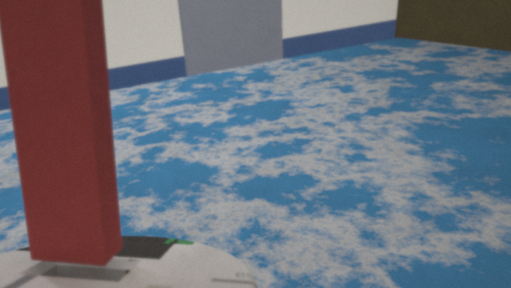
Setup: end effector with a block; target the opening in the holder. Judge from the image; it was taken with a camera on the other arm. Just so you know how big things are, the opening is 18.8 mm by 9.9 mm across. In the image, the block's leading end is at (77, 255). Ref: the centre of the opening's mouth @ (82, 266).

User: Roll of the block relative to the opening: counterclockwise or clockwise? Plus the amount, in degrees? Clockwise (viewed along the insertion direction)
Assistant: clockwise, 1°
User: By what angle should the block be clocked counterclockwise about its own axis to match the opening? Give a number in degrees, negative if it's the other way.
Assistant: 1
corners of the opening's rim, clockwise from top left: (31, 271), (56, 257), (131, 262), (113, 277)
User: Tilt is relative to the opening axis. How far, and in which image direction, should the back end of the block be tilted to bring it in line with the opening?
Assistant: 4° to the right
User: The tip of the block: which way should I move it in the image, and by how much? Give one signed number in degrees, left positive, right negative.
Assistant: 4°
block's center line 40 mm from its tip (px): (58, 71)
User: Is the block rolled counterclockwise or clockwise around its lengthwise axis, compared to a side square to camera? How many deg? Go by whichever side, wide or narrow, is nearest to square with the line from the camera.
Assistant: clockwise, 31°
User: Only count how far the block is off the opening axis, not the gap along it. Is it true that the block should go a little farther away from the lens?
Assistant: No
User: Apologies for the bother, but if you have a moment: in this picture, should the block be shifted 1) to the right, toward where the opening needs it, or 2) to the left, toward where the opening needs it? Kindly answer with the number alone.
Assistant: 1
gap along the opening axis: 2.1 mm
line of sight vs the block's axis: 66°
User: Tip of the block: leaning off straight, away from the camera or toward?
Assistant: Away
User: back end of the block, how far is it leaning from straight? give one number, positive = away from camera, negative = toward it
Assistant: -8°
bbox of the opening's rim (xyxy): [31, 257, 131, 277]
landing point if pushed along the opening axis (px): (78, 264)
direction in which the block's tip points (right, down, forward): [0.04, 0.98, 0.22]
